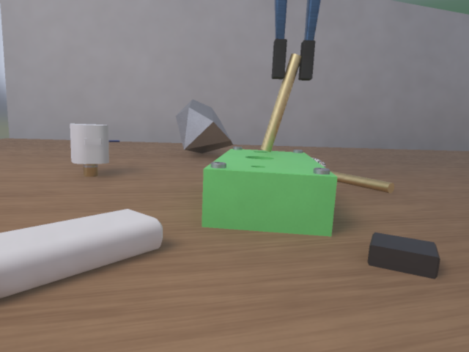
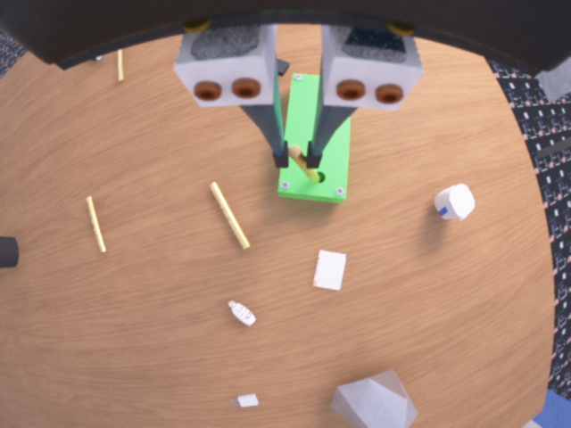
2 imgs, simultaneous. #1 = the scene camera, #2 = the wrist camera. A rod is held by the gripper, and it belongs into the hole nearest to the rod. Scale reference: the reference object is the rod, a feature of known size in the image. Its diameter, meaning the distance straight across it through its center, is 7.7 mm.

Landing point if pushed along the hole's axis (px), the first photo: [265, 151]
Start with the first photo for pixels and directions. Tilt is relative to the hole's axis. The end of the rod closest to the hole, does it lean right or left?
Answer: It leans left.
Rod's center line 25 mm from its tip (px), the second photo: [308, 170]
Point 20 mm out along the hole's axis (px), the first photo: [262, 122]
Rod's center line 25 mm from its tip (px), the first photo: [277, 115]
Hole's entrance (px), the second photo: [319, 177]
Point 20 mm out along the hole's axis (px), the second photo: [322, 170]
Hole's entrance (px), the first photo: [260, 151]
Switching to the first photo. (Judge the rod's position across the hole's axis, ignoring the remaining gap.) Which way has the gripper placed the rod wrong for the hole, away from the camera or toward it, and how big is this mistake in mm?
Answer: Away from the camera, 2 mm.
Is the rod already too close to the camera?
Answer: No
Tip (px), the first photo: [265, 150]
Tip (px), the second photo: [315, 179]
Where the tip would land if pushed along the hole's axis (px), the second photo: [315, 179]
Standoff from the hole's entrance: 1 mm
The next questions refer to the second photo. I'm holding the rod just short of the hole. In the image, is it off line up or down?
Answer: down
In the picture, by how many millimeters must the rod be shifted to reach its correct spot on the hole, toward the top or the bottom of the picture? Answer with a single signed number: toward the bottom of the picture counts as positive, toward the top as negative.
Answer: -2 mm
